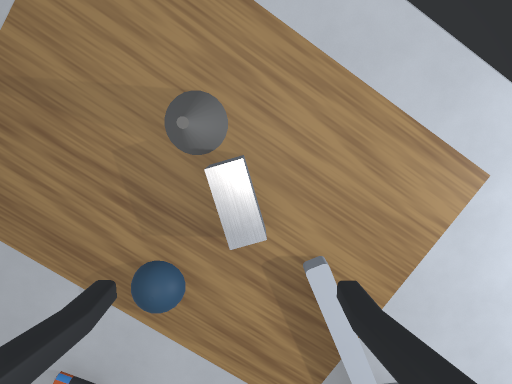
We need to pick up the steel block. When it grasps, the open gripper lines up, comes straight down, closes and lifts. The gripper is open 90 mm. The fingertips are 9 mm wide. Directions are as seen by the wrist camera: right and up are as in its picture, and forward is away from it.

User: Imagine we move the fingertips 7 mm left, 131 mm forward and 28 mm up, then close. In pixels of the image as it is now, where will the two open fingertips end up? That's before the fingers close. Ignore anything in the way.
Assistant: [176, 206] and [288, 207]

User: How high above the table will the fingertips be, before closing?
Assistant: 35 mm

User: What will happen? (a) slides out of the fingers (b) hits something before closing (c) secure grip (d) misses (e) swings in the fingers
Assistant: d

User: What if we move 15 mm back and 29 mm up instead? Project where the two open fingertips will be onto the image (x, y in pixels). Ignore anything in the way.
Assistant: [98, 223] and [347, 224]

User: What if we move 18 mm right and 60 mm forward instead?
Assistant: [189, 260] and [342, 260]
